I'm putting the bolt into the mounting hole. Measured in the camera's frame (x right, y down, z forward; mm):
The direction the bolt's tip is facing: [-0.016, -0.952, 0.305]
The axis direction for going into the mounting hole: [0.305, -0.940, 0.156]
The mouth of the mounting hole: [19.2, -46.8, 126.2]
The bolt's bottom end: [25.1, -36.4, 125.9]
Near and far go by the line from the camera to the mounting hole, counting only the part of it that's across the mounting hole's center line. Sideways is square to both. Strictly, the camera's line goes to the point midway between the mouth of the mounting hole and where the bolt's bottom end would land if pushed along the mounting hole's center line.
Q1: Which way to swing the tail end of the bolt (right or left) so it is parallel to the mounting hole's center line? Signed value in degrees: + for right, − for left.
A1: -19
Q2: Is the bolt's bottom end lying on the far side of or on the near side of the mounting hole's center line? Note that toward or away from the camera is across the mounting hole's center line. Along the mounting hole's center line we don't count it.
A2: Far side
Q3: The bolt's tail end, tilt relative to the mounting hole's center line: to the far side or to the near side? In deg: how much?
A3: 8° to the near side
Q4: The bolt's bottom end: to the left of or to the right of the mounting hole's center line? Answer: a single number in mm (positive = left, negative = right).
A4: -8.8
